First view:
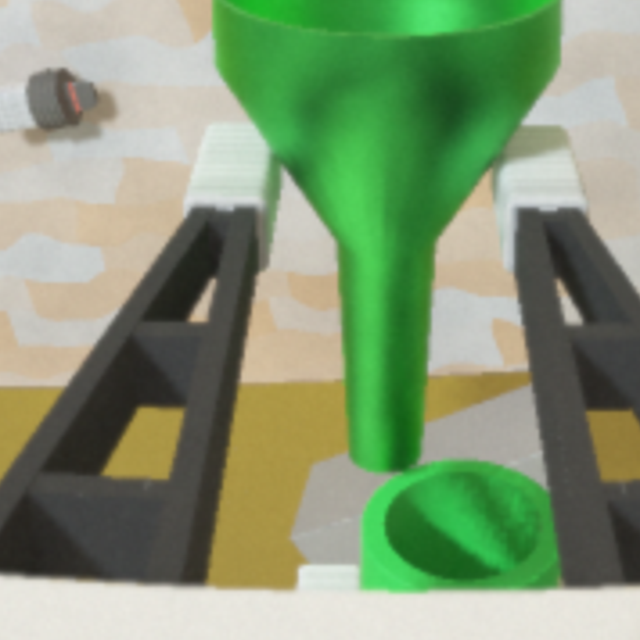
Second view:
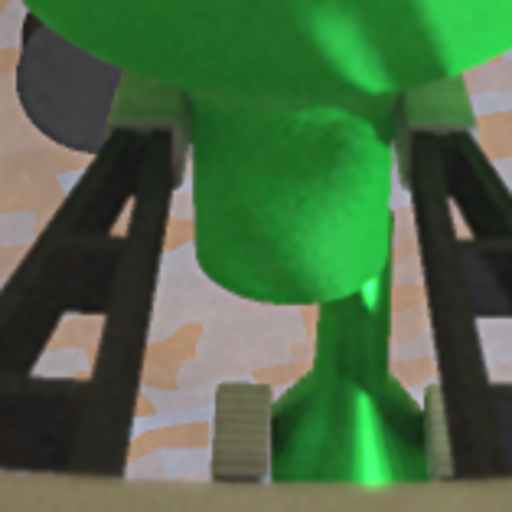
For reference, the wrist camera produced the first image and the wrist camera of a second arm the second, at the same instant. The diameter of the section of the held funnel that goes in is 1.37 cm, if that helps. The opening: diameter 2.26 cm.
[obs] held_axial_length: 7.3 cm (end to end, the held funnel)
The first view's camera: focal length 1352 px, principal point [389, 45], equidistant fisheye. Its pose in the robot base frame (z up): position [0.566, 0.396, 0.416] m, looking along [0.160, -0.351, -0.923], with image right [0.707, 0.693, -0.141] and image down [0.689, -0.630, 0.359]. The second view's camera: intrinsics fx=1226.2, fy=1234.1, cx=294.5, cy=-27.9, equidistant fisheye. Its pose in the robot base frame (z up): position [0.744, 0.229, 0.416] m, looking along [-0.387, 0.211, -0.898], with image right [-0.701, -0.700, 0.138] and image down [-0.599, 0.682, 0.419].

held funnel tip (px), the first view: [385, 451]
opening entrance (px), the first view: [463, 523]
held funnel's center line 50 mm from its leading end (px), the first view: [386, 147]
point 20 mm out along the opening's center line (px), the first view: [467, 419]
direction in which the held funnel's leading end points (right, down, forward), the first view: [-0.01, 0.94, 0.33]
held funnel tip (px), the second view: [360, 216]
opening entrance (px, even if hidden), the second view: [291, 249]
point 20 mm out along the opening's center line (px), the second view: [290, 351]
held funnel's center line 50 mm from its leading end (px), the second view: [347, 426]
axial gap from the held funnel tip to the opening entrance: 3 mm
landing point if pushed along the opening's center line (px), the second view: [360, 203]
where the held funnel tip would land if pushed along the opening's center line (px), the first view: [385, 464]
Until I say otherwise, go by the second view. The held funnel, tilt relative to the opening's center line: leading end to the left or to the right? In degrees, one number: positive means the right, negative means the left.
+1
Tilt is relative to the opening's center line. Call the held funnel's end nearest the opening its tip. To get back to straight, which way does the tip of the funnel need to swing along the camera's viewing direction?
Away from the camera
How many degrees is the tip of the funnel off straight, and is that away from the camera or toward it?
5°, toward the camera
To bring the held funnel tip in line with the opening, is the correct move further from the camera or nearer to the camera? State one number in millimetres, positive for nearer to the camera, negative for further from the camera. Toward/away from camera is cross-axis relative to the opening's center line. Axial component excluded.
+13
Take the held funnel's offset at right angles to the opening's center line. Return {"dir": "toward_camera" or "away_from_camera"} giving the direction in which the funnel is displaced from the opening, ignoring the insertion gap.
{"dir": "away_from_camera"}
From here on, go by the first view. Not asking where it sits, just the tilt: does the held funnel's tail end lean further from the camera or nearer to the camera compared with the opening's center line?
further
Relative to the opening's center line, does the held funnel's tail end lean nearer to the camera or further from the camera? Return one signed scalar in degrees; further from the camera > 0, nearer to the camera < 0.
+5
